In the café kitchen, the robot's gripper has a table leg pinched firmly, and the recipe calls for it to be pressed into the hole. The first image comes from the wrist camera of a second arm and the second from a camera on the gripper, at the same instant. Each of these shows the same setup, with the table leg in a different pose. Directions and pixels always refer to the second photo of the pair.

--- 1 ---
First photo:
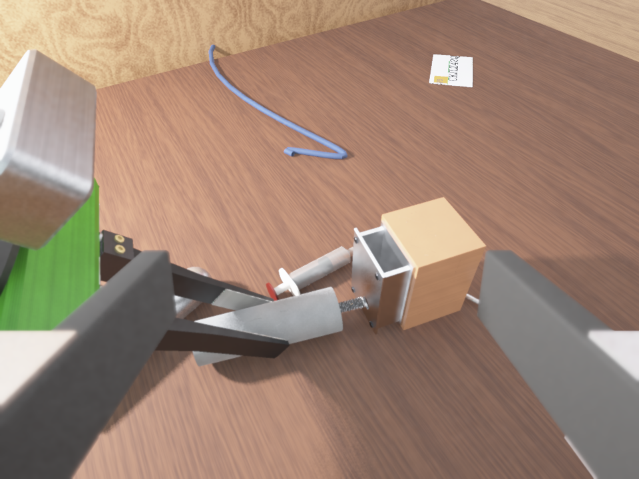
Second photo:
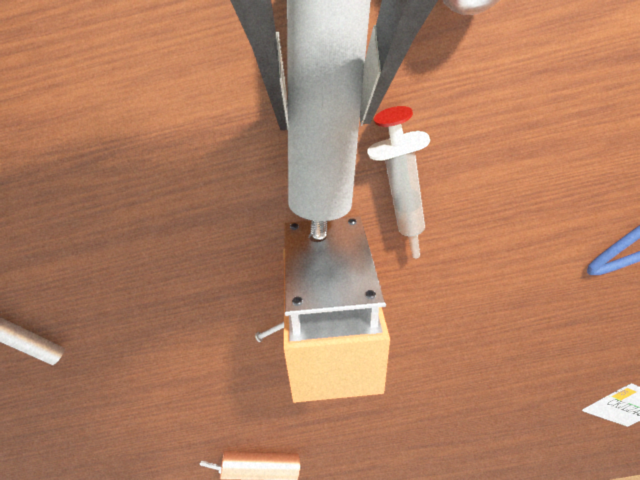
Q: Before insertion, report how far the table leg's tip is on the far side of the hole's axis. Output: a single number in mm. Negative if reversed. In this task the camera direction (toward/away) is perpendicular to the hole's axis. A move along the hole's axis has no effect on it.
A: -1

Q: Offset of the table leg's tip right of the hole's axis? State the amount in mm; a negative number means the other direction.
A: +1

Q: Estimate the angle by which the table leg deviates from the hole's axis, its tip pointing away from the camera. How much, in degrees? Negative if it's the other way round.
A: -0.4
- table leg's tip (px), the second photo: [318, 234]

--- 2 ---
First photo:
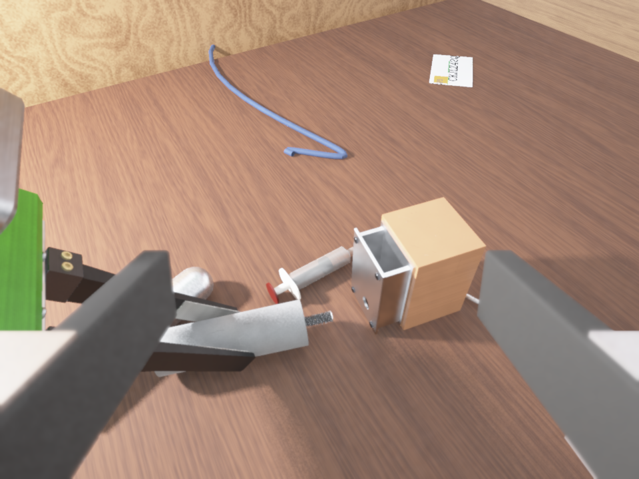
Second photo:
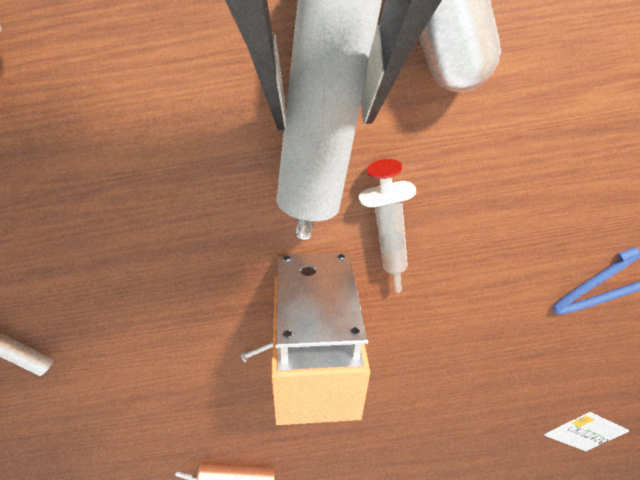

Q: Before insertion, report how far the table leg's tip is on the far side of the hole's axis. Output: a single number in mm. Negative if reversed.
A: -2

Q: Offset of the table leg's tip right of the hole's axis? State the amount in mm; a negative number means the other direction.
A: -3

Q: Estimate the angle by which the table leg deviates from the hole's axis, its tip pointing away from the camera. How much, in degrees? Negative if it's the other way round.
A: -0.4
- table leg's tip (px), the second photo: [303, 234]

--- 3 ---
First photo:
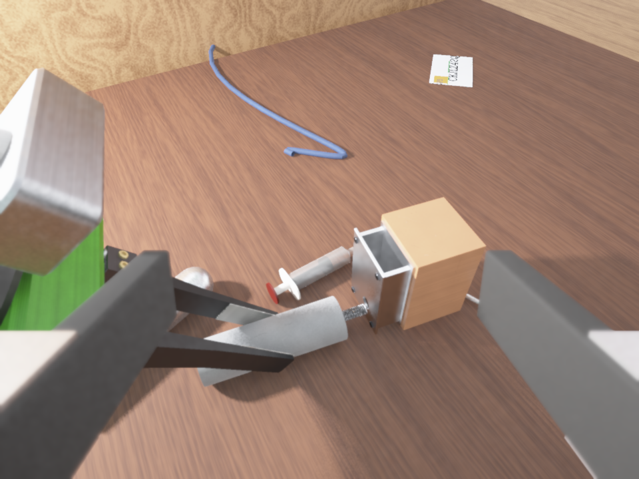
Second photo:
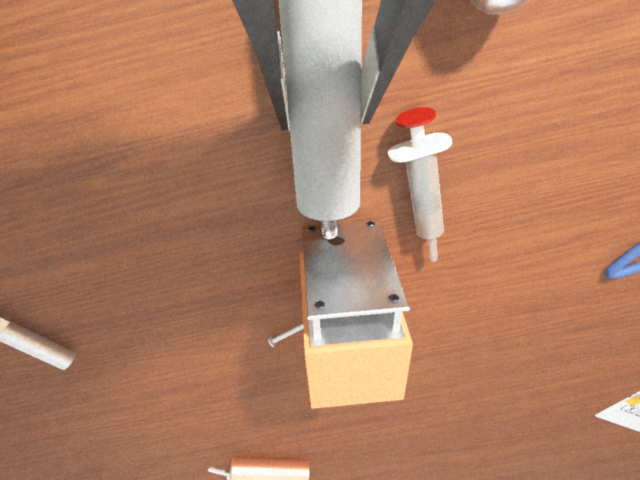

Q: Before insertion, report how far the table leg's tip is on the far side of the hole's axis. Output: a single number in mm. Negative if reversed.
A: +2

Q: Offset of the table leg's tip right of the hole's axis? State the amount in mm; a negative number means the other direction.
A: -3

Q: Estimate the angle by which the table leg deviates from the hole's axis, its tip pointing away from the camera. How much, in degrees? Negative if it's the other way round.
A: 0.0
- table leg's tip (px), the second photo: [329, 234]

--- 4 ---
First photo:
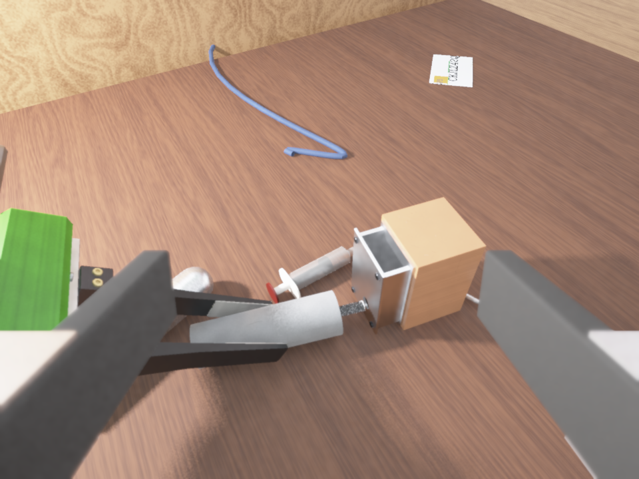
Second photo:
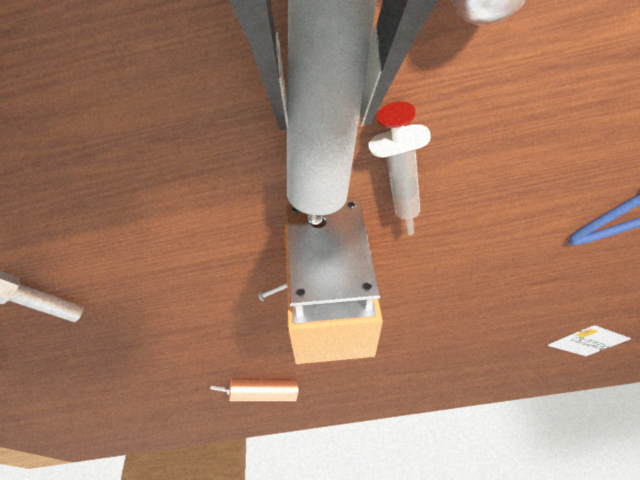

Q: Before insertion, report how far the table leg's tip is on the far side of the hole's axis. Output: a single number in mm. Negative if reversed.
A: 0

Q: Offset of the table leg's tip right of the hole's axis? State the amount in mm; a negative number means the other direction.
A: -2

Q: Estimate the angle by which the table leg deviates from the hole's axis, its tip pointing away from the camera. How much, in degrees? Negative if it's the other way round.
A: -0.4
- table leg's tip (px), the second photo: [315, 218]

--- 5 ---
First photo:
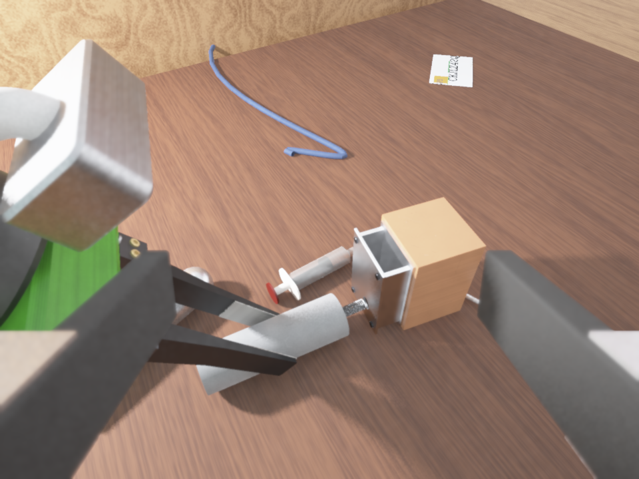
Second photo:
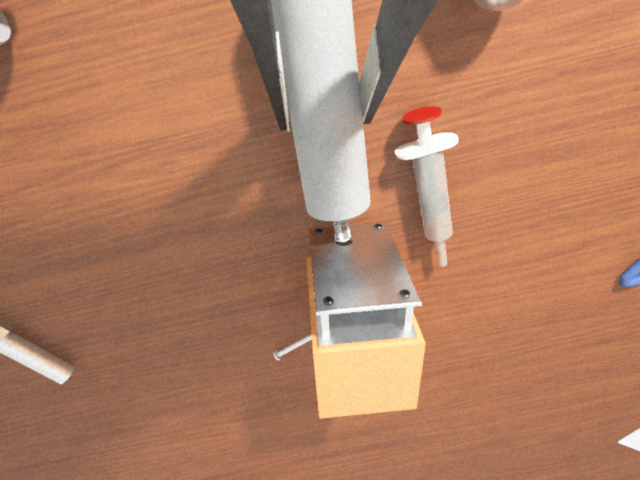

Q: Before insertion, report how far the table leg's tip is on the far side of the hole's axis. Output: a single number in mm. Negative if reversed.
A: 0

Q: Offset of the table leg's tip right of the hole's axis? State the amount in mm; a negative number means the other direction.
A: 0

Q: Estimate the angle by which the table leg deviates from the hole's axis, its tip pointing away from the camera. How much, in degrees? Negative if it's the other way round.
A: +1.0
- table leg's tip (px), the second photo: [342, 237]

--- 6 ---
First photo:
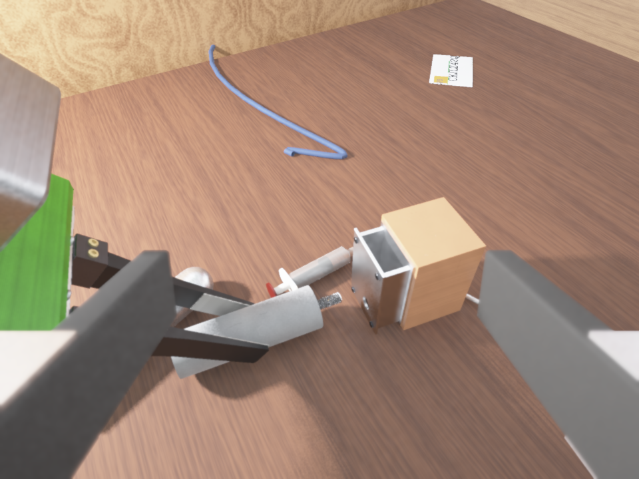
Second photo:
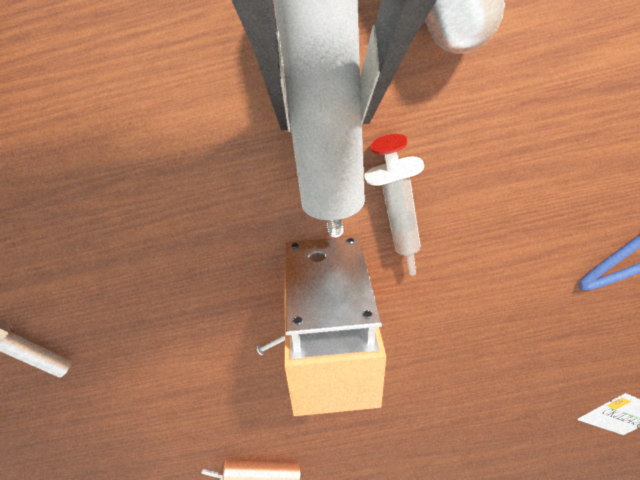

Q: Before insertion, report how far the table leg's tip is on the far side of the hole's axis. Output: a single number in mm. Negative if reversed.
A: 0

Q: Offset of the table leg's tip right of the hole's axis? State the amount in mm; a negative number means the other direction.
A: +11

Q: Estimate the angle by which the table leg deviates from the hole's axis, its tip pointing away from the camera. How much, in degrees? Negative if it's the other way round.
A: +1.2
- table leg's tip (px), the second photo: [335, 232]
